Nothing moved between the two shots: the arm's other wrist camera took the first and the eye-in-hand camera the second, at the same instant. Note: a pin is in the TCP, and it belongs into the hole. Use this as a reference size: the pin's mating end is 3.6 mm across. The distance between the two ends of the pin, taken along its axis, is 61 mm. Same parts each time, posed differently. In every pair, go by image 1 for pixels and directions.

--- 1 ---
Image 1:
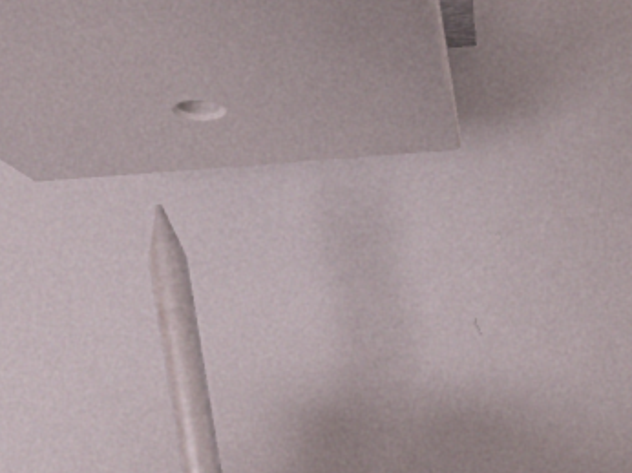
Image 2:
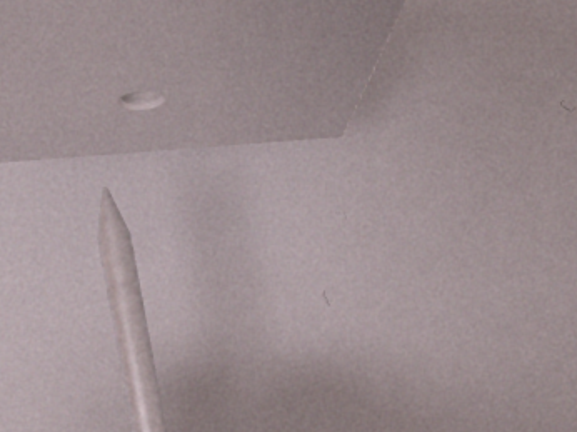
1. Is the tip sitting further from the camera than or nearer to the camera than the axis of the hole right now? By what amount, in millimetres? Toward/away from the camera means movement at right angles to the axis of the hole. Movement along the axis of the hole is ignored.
further, 2 mm
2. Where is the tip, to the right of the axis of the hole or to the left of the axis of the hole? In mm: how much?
left, 4 mm

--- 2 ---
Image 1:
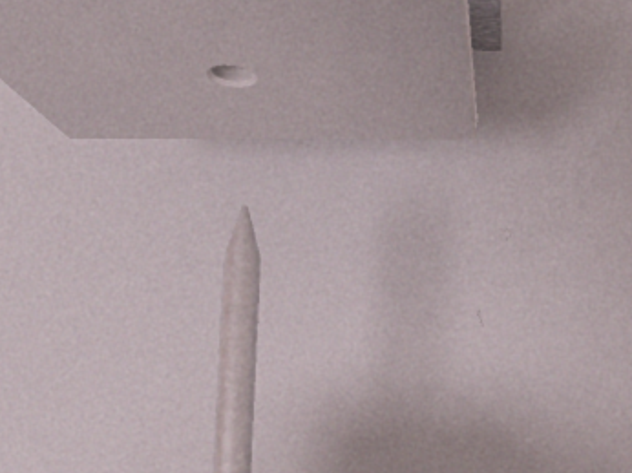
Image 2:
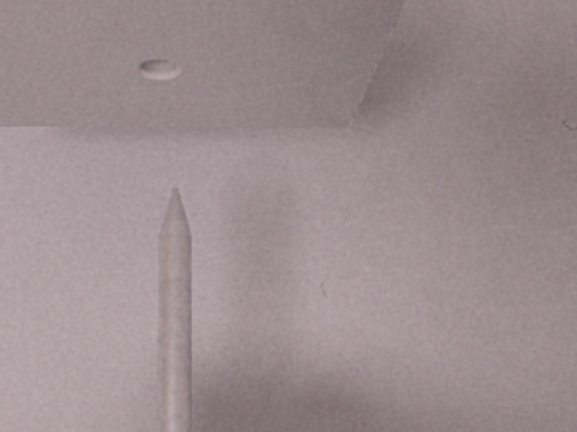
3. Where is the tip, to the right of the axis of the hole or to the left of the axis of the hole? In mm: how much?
right, 2 mm

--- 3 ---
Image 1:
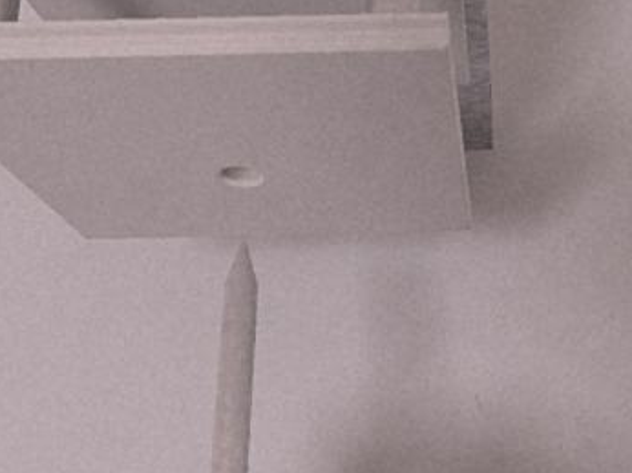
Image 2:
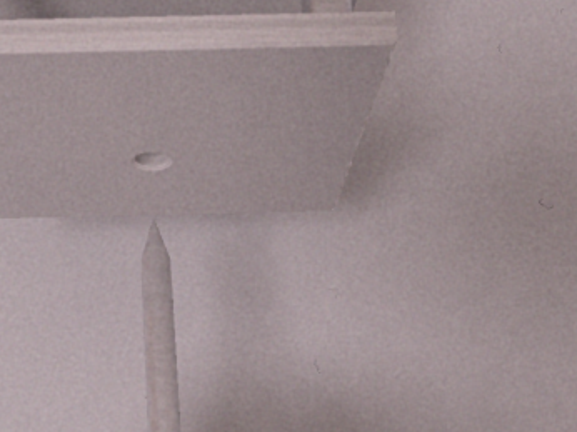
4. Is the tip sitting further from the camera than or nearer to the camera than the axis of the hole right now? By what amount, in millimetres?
further, 2 mm
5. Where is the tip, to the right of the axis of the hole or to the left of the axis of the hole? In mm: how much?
right, 1 mm
